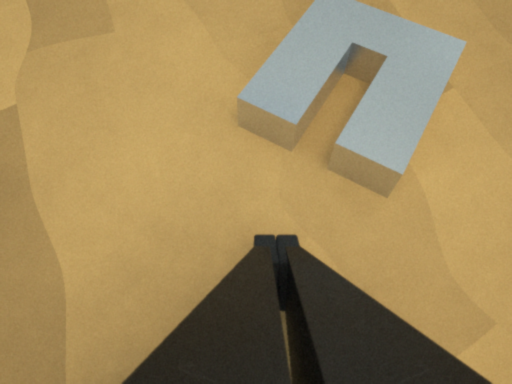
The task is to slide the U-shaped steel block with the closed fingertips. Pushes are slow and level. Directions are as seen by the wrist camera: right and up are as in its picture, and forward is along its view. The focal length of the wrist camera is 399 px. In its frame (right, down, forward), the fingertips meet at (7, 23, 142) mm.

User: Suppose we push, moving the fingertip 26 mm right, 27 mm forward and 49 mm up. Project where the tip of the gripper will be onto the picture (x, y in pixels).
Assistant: (333, 130)

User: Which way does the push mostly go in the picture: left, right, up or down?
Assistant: up

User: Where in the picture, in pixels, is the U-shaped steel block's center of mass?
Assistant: (355, 80)

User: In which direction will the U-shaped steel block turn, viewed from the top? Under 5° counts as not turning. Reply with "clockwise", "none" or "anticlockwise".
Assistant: none
